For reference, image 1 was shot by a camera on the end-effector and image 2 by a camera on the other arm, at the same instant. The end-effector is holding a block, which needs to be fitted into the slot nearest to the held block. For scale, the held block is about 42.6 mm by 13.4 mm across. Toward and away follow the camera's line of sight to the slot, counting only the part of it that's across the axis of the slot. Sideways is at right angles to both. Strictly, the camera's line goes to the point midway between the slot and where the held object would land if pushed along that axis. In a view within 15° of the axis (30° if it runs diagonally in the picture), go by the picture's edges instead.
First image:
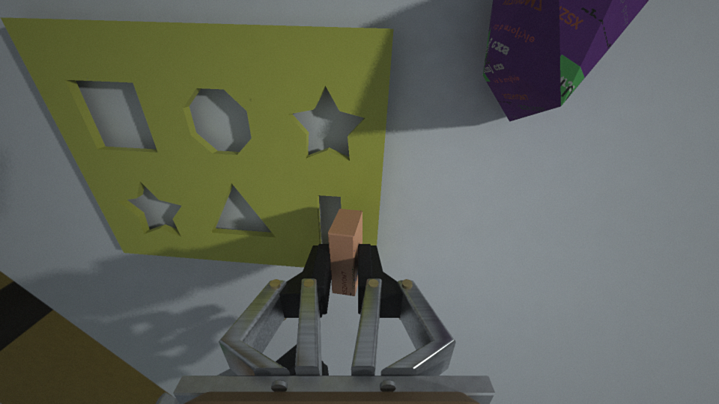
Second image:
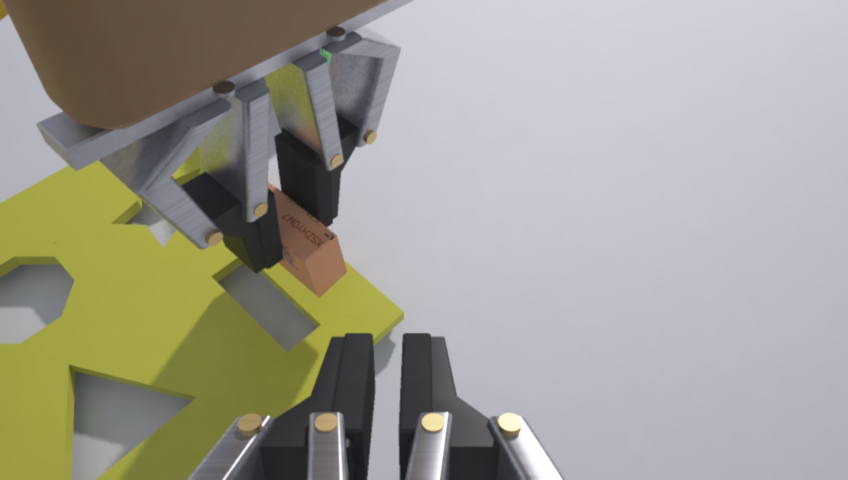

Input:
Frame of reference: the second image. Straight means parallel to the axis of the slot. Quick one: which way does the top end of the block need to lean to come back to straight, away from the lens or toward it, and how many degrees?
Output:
Away from the lens, 2°

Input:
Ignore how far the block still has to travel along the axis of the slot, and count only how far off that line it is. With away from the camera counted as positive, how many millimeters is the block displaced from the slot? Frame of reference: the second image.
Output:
7.6 mm

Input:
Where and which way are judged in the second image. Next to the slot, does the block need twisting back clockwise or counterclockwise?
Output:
clockwise

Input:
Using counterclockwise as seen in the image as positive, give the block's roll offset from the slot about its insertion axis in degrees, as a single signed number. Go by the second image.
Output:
2

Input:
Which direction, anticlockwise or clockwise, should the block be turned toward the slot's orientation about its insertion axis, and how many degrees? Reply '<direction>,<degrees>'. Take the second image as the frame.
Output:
clockwise,2

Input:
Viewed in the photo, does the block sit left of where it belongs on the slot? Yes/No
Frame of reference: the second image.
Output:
No

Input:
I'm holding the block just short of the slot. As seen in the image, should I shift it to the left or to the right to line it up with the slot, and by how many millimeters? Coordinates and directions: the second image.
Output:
To the left, 14.2 mm

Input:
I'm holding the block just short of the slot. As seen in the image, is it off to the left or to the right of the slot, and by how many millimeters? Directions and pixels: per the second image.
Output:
To the right, 14.2 mm

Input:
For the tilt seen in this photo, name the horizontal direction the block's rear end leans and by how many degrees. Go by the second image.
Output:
Left, 5°

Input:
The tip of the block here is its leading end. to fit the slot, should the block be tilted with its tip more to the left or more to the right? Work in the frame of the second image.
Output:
left

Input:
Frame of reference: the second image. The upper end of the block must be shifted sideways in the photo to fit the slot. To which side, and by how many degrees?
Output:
Right, 5°
